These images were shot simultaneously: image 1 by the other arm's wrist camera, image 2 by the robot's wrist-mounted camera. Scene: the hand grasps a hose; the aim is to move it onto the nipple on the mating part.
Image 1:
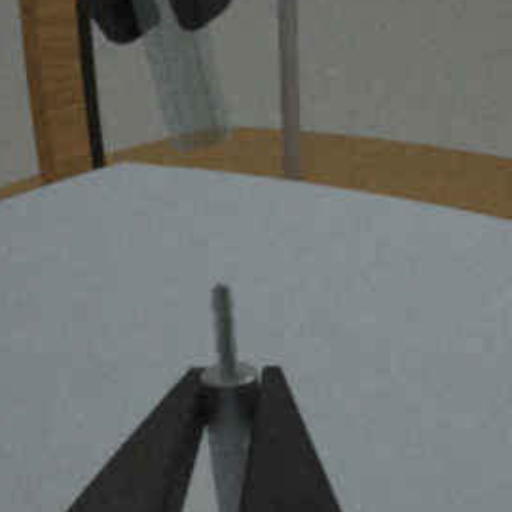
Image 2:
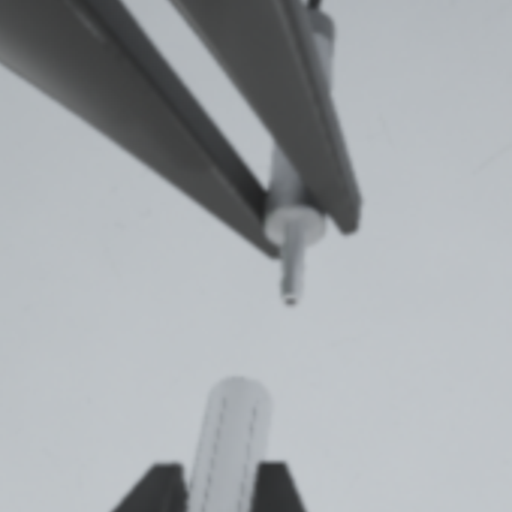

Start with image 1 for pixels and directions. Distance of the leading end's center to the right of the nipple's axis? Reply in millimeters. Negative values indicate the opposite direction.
-1.5

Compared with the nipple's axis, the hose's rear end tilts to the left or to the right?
left

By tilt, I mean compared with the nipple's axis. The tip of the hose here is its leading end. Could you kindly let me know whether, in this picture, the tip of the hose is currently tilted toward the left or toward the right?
The tip is tilted toward the right.

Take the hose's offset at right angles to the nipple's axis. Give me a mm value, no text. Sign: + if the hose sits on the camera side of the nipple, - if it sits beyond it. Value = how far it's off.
11.9

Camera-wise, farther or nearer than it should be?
Nearer

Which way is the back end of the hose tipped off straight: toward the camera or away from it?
The back end is tipped toward the camera.
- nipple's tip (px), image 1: [220, 285]
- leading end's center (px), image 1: [202, 140]
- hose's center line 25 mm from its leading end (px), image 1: [168, 4]
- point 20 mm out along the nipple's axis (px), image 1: [213, 189]
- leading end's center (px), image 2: [240, 402]
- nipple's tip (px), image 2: [290, 301]
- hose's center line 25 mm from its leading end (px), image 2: [221, 507]
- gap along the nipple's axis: 30.4 mm
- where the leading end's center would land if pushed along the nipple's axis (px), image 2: [252, 266]
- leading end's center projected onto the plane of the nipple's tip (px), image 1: [214, 304]

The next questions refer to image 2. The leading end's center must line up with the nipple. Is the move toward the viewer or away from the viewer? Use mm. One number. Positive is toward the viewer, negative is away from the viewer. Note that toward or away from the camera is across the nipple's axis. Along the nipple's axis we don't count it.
-9.3

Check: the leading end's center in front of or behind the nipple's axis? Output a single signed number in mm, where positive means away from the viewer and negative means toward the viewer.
-9.3
